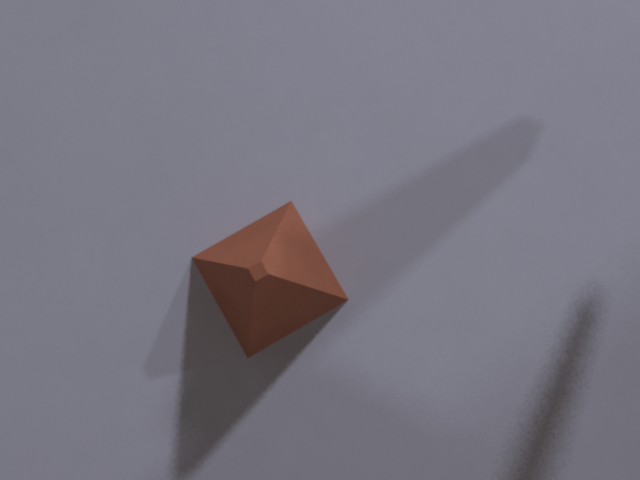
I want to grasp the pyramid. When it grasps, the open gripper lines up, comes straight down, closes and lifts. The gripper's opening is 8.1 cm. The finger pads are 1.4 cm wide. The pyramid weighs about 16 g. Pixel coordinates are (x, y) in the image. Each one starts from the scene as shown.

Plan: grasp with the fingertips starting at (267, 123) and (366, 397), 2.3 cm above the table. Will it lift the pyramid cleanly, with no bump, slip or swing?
No

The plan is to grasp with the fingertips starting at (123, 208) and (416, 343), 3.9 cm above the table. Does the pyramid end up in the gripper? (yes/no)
no
